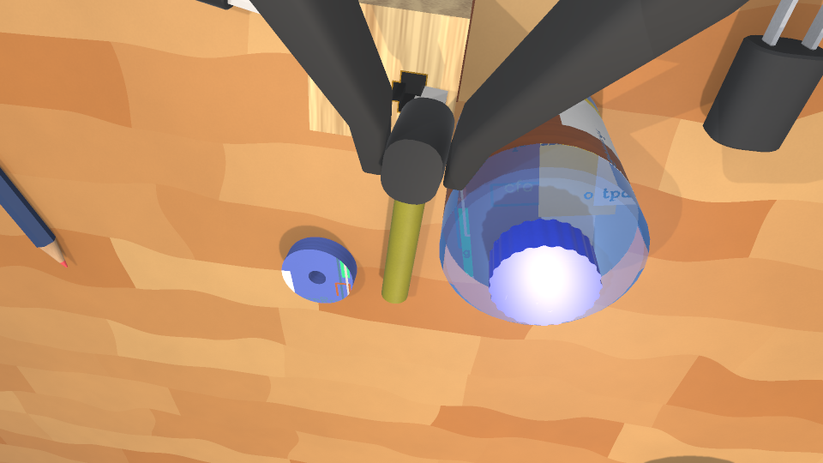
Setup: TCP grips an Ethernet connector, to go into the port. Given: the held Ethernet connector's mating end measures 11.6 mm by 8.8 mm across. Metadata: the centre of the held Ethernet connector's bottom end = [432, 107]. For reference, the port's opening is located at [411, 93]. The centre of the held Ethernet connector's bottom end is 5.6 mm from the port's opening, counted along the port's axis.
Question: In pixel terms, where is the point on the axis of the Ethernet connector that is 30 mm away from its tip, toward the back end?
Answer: [416, 155]
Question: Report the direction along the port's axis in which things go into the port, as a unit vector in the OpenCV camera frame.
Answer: [0.13, -0.60, 0.79]
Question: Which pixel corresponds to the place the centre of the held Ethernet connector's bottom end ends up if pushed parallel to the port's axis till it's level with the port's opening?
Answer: [434, 100]
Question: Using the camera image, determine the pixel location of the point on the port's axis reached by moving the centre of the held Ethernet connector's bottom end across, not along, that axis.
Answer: [409, 101]
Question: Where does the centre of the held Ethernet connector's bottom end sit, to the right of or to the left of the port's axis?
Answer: Right
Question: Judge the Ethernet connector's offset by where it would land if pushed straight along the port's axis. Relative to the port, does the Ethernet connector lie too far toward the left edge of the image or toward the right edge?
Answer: It lies too far toward the right edge.
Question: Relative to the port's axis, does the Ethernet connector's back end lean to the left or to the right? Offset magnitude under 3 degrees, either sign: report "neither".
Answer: neither
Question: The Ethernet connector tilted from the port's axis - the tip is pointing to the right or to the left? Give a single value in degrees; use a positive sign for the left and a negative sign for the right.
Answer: -2
